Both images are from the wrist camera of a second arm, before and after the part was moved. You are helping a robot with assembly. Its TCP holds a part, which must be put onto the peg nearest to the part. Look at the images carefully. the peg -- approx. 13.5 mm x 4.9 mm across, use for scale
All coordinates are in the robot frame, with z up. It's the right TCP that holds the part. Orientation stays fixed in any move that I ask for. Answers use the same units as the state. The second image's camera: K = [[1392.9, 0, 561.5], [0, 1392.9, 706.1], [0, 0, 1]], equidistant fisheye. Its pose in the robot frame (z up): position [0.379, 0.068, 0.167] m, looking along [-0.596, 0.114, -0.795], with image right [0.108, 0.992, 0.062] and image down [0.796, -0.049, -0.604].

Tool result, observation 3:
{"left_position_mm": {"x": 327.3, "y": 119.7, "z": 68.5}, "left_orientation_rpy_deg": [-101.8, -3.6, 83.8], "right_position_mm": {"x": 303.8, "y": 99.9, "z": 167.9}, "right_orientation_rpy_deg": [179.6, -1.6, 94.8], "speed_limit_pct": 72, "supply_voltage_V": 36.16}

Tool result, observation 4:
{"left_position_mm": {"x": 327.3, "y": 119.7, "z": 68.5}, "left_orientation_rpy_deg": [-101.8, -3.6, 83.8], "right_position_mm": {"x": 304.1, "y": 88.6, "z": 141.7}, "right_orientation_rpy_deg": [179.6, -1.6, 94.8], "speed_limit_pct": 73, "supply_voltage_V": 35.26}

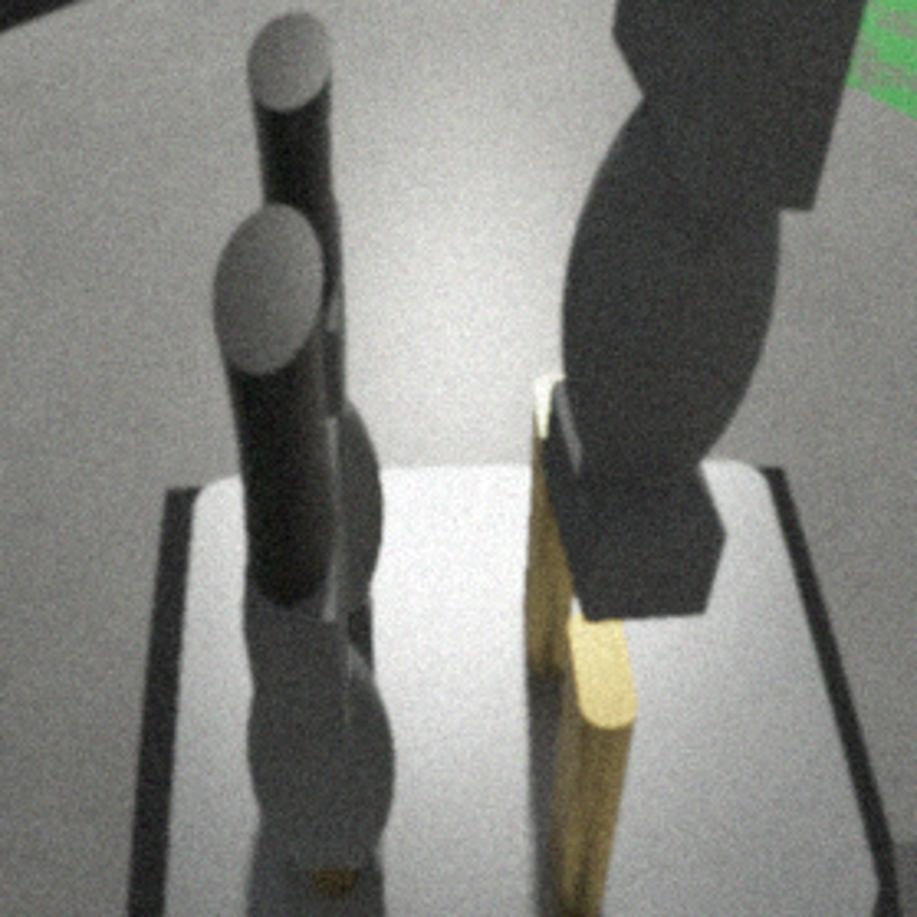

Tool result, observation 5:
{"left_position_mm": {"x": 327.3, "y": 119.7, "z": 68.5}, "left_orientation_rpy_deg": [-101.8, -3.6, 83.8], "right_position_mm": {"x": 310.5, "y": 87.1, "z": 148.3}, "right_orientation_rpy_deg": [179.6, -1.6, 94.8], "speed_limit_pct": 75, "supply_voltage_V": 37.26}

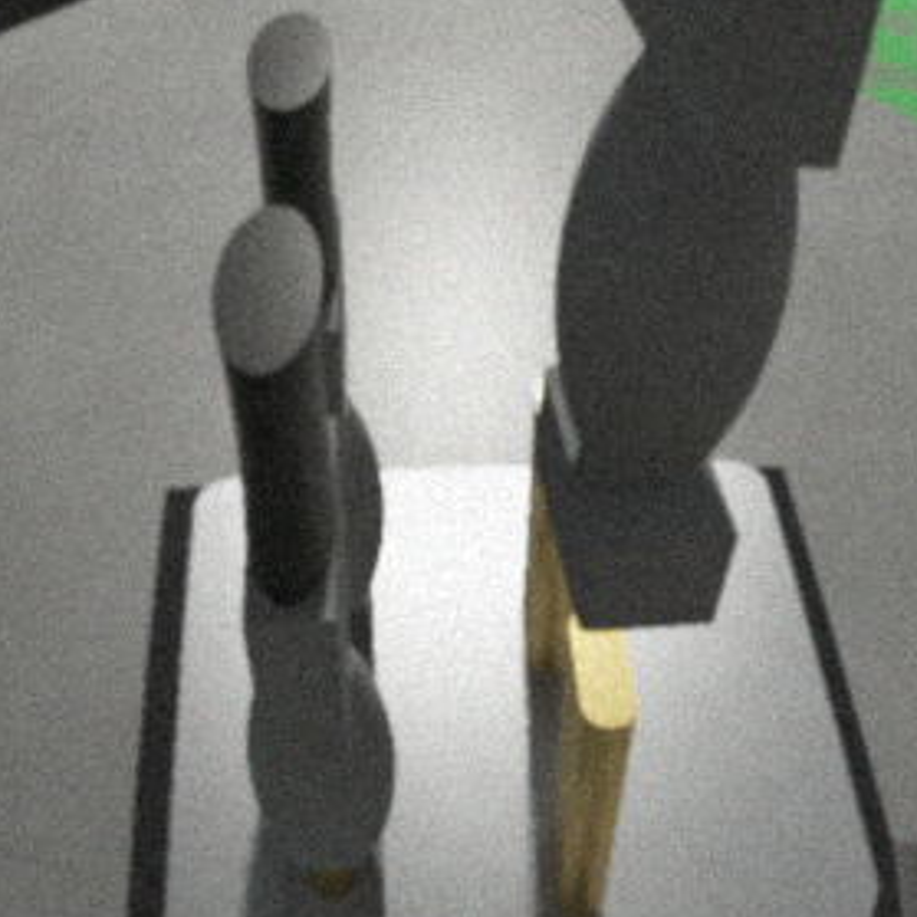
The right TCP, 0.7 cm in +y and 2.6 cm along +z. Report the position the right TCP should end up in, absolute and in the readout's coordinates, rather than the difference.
{"x": 310.5, "y": 94.1, "z": 174.3}
